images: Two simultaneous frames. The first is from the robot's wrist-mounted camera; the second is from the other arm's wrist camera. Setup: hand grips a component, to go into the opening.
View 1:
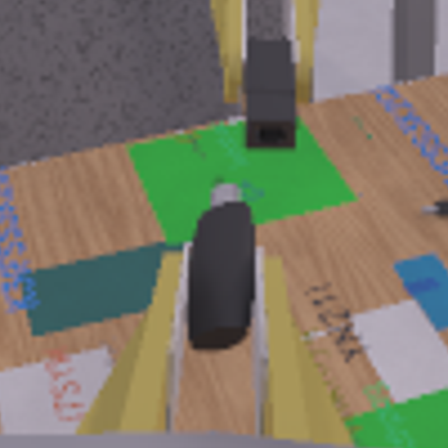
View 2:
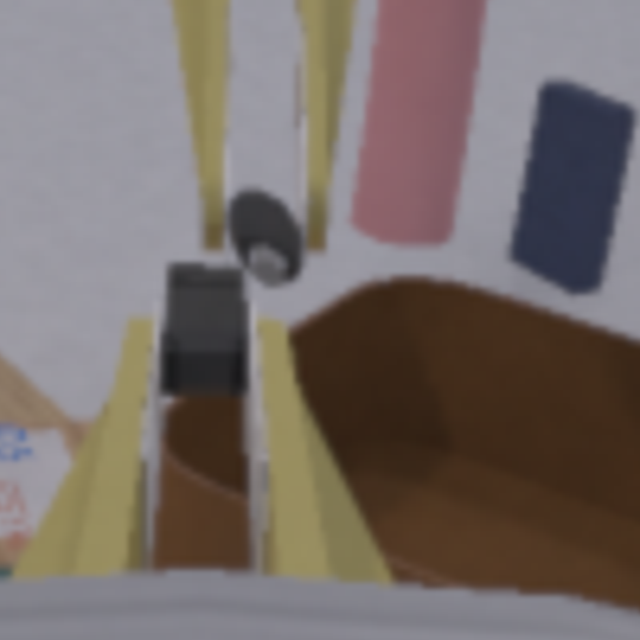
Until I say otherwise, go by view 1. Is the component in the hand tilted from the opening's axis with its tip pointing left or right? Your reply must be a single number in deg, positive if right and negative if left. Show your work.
Tip at [225, 190]
20 mm back along its center line: [221, 286]
If it were straight, that would be at [223, 287]
The difference has a component of 2.5 px left
At about 7.19 px/mm, that's 2.5 / 7.19 = 0.3 mm
Its rear end leans asin(0.3 / 20) = 1° that way, so its tip points right
Answer: 1
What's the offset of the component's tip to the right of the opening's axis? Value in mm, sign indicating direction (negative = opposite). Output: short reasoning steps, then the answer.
Tip at [225, 190], opening at [270, 135]
Gap along the axis ≈ 12.0 mm
Pushed straight in, it lands at [226, 140]
Its miss has a component of 44.2 px left
Scale that way ≈ 6.24 px/mm
Offset = 44.2 / 6.24 = 7.1 mm
Answer: -7.1
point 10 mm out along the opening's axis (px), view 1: [271, 177]
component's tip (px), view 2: [267, 273]
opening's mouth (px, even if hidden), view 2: [206, 292]
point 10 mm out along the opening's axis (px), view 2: [206, 266]
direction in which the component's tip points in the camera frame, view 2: [-0.03, 0.24, -0.97]
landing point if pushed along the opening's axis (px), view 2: [271, 305]
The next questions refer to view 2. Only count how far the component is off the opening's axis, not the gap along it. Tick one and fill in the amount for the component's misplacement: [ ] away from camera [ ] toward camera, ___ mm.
Away from camera, 1.8 mm
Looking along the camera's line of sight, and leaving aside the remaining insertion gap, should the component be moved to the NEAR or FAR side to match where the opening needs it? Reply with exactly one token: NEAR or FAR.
NEAR
